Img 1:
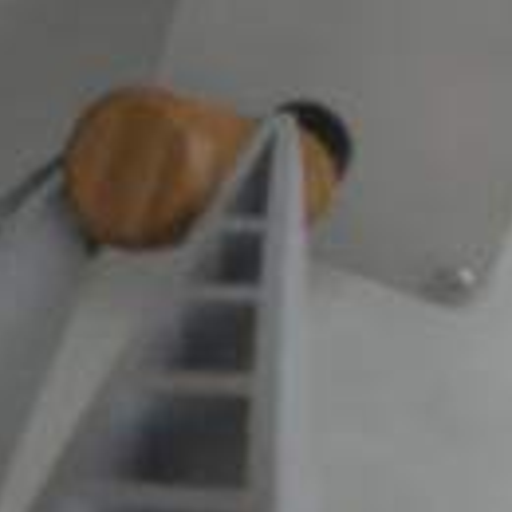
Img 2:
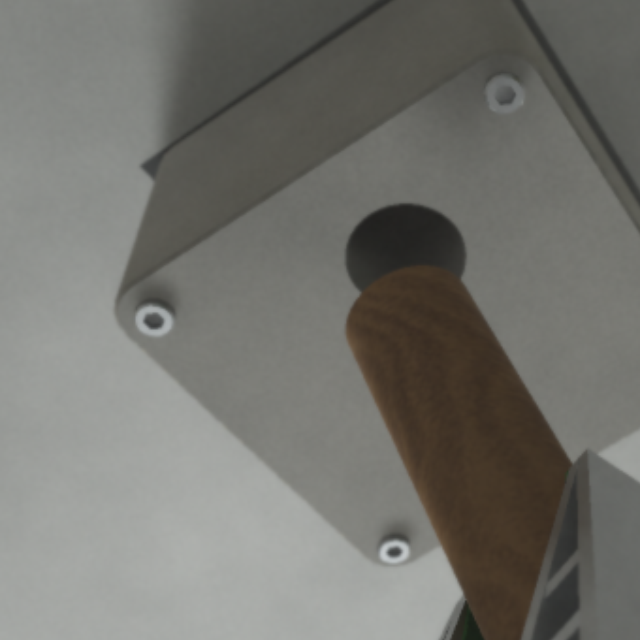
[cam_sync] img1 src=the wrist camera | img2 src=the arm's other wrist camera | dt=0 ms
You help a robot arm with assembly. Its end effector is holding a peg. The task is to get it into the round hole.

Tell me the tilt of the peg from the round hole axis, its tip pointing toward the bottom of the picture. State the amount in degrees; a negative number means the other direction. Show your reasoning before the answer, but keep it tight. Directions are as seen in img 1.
Tip at x=285, y=180
50 mm back along its center line: x=167, y=171
If it were straight, that would be at x=183, y=315
The difference has a component of 137.2 px toward the top of the picture
At about 8.94 px/mm, that's 137.2 / 8.94 = 15.3 mm
Its back end leans asin(15.3 / 50) = 18° that way, so its tip points toward the bottom of the picture
So: 18

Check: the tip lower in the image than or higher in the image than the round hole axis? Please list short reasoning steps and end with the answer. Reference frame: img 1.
Tip at x=285, y=180, round hole at x=304, y=148
Gap along the axis ≈ 14.9 mm
Pushed straight in, it lands at x=305, y=155
Its miss has a component of 6.3 px toward the bottom of the picture
Scale that way ≈ 5.79 px/mm
Offset = 6.3 / 5.79 = 1.1 mm
So: Lower
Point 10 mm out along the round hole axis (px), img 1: x=291, y=165
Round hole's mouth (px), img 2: x=406, y=258
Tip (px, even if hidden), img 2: x=404, y=310
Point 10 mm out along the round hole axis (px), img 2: x=410, y=294
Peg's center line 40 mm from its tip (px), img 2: x=530, y=546
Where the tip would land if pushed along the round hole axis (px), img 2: x=399, y=255

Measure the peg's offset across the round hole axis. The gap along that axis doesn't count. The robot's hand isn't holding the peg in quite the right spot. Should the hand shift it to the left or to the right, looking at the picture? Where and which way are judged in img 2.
It should shift it to the right.
